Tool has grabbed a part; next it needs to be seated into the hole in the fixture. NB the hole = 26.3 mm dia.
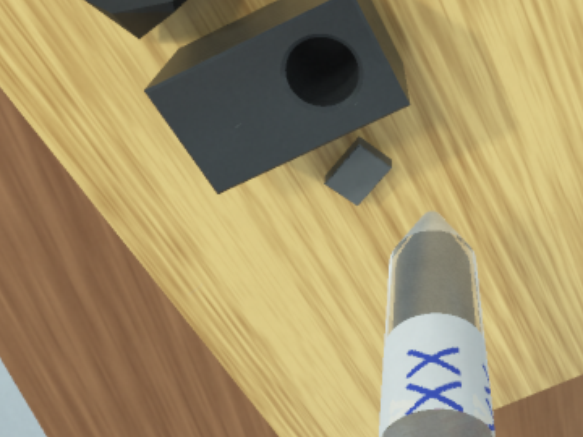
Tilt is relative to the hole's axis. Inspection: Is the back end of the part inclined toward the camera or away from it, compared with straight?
The back end is inclined 6° away from the camera.
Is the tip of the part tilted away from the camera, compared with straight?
No
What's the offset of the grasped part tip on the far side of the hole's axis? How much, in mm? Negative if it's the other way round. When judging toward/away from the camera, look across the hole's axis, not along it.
26.8
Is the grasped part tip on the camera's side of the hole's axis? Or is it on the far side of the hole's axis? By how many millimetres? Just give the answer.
far side, 26.8 mm
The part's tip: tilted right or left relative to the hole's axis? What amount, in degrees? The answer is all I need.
right, 4 deg
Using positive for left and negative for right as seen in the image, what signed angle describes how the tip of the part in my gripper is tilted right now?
-4°
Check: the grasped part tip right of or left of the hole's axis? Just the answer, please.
right
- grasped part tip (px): (431, 219)
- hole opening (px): (322, 73)
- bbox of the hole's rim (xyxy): [285, 38, 358, 107]
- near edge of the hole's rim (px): (319, 38)
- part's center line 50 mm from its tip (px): (434, 339)
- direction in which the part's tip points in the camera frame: [-0.03, -0.53, 0.85]
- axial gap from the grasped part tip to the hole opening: 60.5 mm
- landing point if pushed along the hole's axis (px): (417, 139)
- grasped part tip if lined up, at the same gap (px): (311, 141)
